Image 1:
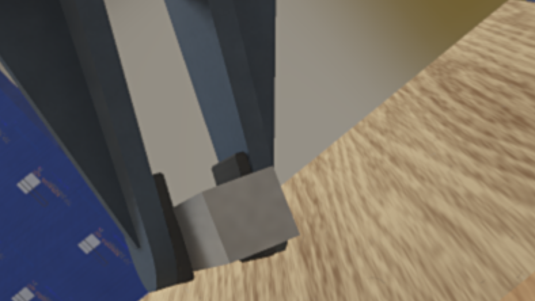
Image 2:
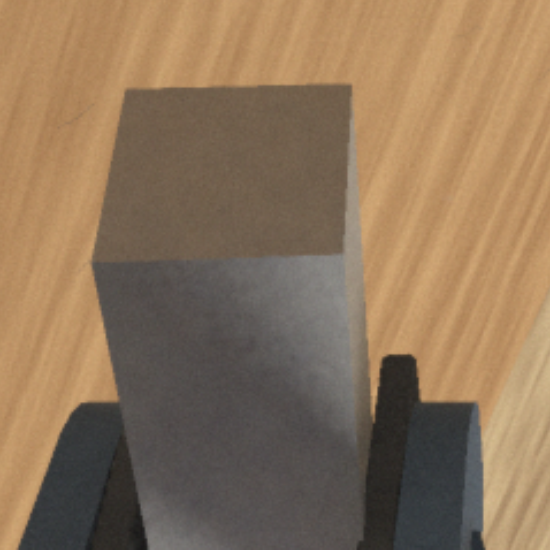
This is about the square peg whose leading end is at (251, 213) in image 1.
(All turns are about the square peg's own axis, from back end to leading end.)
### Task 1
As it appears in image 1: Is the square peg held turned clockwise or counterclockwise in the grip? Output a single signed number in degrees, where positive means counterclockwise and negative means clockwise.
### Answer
5
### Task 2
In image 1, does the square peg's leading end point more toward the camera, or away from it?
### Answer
Toward
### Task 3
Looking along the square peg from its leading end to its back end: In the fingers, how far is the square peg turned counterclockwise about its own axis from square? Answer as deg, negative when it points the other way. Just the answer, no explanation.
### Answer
5
